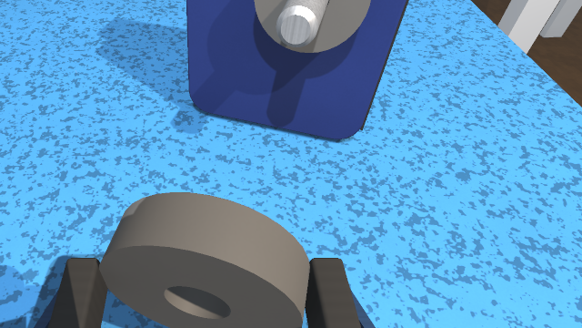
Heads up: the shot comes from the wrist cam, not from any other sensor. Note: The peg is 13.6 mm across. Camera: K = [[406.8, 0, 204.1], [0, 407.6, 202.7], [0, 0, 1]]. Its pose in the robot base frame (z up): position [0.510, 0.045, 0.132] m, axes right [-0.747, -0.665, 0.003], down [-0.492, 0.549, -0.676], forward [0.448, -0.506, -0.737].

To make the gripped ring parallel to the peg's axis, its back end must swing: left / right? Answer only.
left
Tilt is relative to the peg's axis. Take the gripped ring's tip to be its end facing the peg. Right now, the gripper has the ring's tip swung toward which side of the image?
Left
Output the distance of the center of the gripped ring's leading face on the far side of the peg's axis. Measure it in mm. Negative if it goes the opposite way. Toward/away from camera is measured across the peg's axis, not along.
+15
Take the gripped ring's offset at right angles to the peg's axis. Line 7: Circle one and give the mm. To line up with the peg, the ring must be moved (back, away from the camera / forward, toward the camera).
Forward, toward the camera, 15 mm
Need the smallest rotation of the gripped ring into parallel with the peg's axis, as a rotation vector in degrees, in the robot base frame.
[6, 2, -4]
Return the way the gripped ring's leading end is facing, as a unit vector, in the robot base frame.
[0.44, -0.89, 0.11]
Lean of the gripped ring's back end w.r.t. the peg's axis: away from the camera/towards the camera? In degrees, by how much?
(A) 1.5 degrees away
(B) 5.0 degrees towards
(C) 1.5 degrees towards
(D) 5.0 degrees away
D
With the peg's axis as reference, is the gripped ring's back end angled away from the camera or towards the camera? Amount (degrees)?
5.0 degrees away
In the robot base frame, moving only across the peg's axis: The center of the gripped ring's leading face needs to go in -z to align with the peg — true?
no
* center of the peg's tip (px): (295, 29)
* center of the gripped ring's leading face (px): (211, 253)
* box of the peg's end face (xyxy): [280, 14, 310, 44]
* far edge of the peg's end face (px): (289, 43)
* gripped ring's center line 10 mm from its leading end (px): (199, 294)
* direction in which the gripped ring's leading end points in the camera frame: [0.26, -0.78, 0.57]
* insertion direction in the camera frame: [0.33, -0.69, 0.64]
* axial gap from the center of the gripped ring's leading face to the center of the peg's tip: 82 mm
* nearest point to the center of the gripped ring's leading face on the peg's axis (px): (215, 208)
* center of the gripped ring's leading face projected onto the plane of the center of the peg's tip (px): (287, 72)
